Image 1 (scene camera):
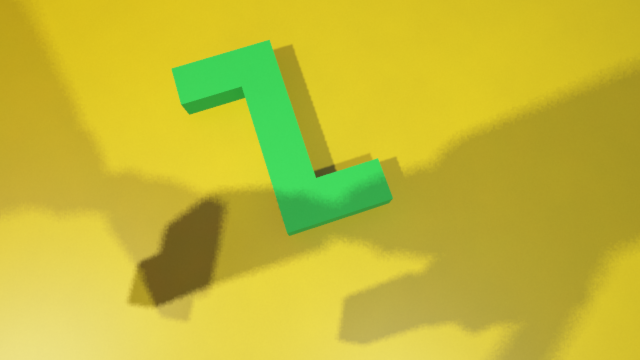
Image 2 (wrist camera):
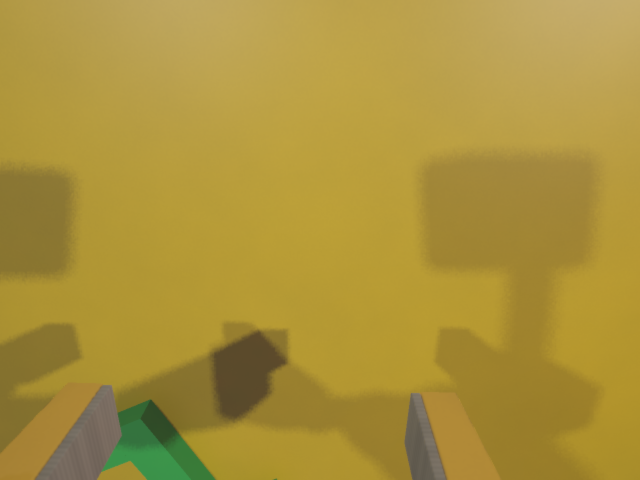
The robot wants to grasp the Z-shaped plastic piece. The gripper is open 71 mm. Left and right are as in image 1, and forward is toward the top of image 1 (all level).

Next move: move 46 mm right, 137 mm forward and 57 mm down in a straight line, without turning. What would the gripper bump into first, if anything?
Nothing
